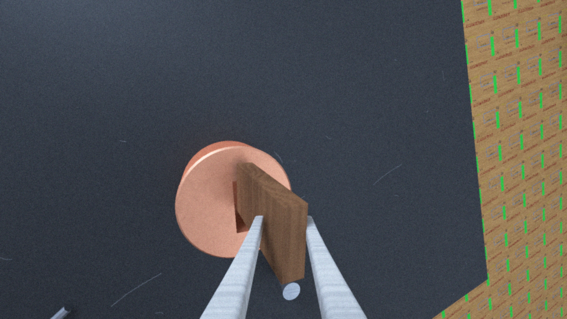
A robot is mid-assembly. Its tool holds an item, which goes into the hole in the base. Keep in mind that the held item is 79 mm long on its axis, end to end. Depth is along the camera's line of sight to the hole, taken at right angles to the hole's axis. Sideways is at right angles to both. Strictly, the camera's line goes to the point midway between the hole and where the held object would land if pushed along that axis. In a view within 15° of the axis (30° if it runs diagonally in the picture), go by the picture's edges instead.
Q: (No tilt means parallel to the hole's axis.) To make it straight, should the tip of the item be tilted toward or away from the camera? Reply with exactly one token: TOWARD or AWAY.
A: AWAY
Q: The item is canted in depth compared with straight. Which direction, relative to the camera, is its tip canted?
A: Toward the camera
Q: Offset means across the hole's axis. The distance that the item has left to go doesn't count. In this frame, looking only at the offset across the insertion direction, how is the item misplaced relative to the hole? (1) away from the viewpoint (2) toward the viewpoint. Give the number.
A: 2
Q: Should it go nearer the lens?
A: No
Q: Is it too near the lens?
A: Yes
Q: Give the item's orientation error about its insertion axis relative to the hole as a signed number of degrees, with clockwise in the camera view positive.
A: 3°
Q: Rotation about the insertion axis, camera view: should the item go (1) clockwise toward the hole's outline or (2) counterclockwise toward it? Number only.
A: 2
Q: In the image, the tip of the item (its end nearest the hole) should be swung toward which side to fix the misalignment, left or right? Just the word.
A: right
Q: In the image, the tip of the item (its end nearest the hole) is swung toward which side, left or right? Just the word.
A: left
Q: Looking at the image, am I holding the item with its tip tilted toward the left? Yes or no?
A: Yes
